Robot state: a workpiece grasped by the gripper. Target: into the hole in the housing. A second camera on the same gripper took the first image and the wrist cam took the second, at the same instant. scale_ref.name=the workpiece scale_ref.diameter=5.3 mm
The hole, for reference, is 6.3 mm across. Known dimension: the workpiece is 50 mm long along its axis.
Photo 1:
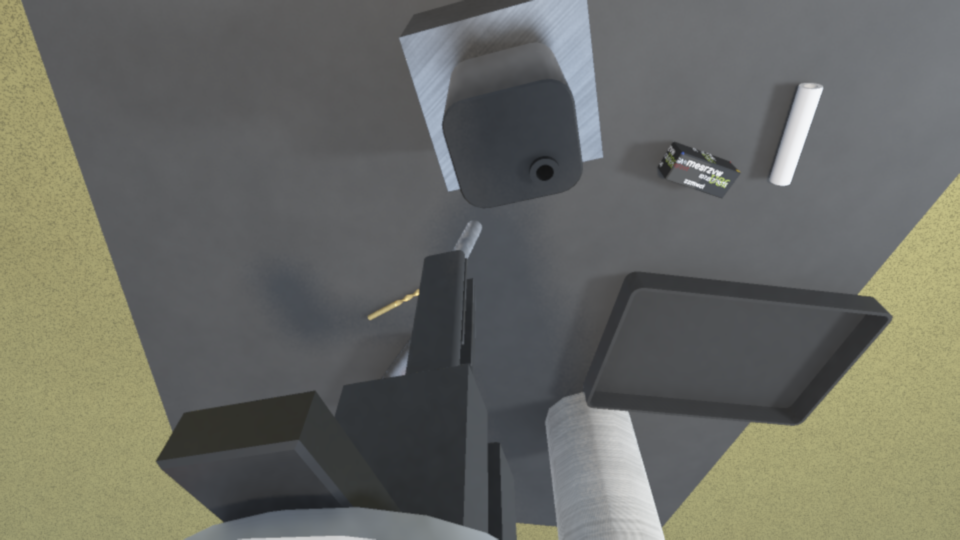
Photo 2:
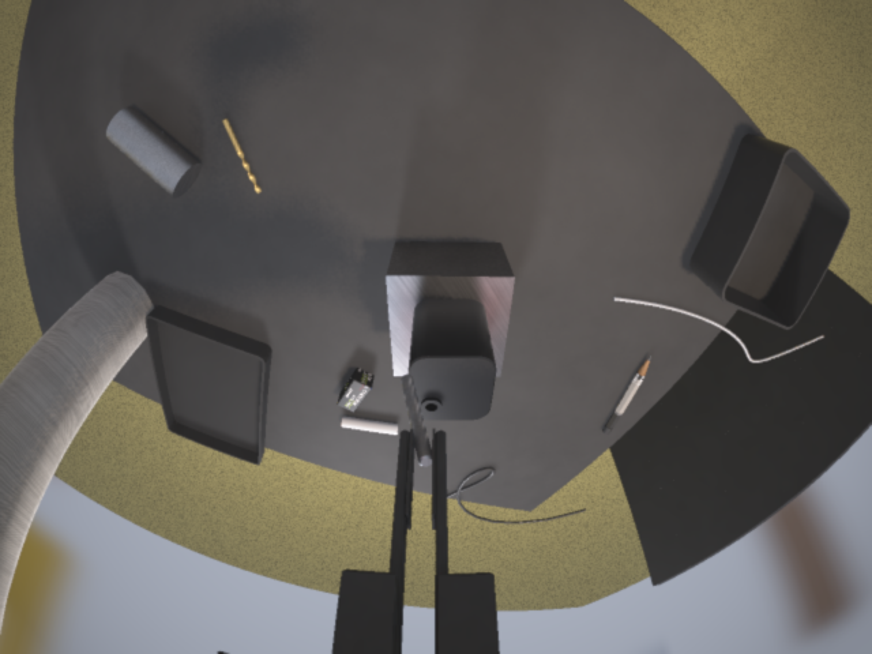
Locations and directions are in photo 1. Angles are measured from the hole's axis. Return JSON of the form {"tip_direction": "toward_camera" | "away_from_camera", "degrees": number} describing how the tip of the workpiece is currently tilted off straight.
{"tip_direction": "away_from_camera", "degrees": 10}
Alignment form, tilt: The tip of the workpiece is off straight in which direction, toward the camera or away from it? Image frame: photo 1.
The tip is off straight by 10° away from the camera.
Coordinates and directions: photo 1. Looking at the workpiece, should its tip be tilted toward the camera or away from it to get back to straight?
toward
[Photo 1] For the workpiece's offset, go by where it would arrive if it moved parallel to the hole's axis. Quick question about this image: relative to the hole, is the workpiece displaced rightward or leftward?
It's displaced leftward.
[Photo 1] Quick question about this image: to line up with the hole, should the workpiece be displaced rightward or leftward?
It should be displaced rightward.
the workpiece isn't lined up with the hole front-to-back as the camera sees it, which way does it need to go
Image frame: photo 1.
forward, toward the camera
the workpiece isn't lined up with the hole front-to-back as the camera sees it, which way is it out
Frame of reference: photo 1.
back, away from the camera
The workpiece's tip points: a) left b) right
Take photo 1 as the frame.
b
